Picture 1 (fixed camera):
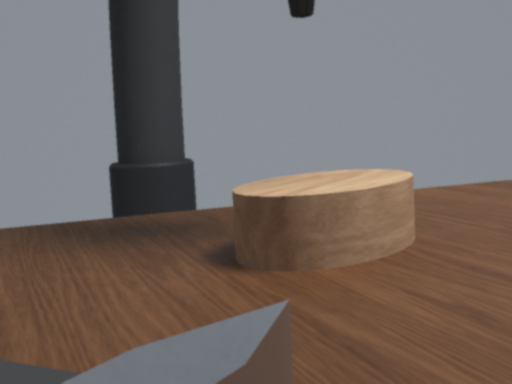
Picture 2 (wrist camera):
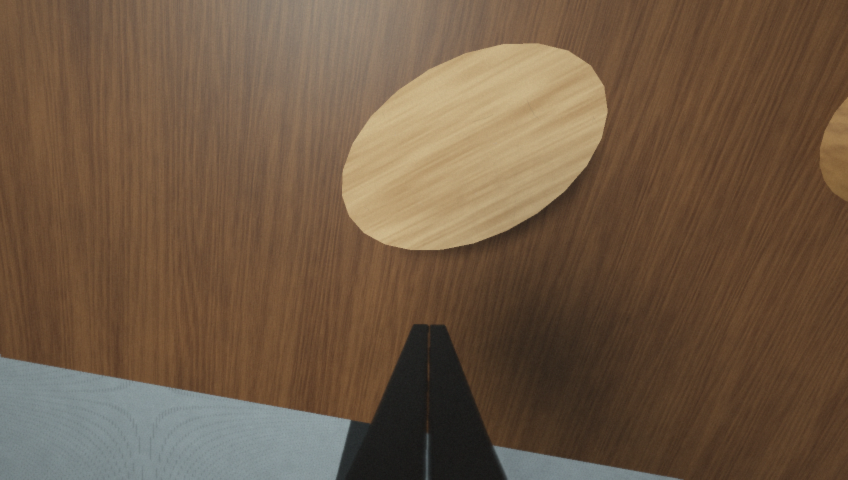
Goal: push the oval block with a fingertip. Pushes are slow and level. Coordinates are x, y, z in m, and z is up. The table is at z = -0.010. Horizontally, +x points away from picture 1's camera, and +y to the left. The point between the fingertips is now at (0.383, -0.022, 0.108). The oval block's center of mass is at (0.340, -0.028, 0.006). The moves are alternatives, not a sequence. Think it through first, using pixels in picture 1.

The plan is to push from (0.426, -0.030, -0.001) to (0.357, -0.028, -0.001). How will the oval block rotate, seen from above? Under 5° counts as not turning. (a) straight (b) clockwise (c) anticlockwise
Center of mass: (327, 213)
Path: (319, 204) to (326, 221)
The line of the push goes through the center of mass.
That leaves almost no lever to turn it.
Answer: a

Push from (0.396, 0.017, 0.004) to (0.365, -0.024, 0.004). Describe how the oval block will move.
Center of mass: (327, 213)
Path: (241, 206) to (316, 210)
Looking along the push, its line passes 0.018 m left of the center of mass.
Pushing on the left turns it clockwise.
Answer: It slides, and turns clockwise by about 15° (seen from above).

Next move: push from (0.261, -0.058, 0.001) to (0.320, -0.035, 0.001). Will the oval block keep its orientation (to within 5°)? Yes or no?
Center of mass: (327, 213)
Path: (424, 250) to (348, 229)
The line of the push goes through the center of mass.
That leaves almost no lever to turn it.
Answer: Yes

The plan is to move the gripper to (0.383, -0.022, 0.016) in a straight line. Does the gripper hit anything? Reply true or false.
Path of the gripper's tip: (302, 16) to (309, 185)
Height above the table: 0.118 m to 0.026 m
After 0.086 m, a finger hits the oval block at (305, 174).
Answer: true

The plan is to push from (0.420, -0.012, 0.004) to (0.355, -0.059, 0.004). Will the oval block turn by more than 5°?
Center of mass: (327, 213)
Path: (289, 199) to (385, 210)
Looking along the push, its line passes 0.034 m left of the center of mass.
Pushing on the left turns it clockwise.
Answer: Yes

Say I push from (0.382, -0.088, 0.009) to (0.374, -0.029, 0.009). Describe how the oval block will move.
Center of mass: (327, 213)
Path: (429, 191) to (324, 199)
Looking along the push, its line passes 0.034 m right of the center of mass.
Pushing on the right turns it counterclockwise.
Answer: It slides, and turns counterclockwise by about 25° (seen from above).
